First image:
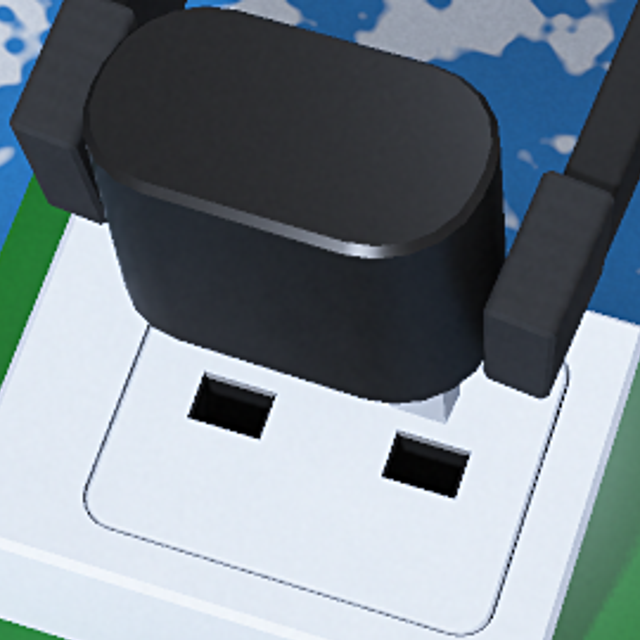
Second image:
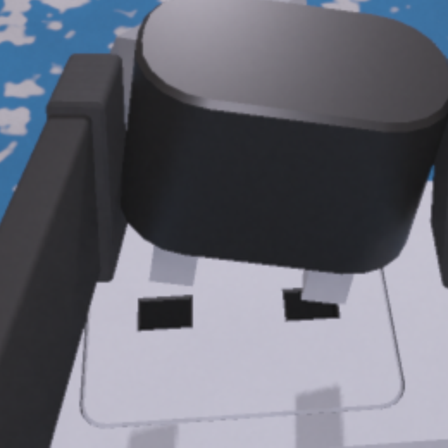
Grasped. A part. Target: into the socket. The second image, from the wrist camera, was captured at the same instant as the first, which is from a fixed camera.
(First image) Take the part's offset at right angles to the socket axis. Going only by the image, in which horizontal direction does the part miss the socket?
Leftward
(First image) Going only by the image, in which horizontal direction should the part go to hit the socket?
Rightward
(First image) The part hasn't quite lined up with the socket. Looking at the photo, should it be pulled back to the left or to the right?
It should be pulled back to the right.
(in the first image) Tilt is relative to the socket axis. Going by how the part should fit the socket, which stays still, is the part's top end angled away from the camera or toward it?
The top end is angled 2 degrees away from the camera.
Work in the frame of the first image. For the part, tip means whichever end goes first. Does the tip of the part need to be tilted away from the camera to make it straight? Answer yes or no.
yes
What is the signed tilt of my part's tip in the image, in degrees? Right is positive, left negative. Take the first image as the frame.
9°
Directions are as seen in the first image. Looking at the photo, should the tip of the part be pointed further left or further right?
It should be pointed further left.
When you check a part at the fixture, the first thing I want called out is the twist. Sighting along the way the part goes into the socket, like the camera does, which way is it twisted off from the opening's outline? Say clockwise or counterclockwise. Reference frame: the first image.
clockwise
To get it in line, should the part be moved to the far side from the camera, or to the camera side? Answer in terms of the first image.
To the camera side, 2.8 mm.
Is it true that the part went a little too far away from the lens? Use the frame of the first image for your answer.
Yes
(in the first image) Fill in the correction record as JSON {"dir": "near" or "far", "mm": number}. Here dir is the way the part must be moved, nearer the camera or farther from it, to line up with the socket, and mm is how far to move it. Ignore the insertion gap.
{"dir": "near", "mm": 2.8}
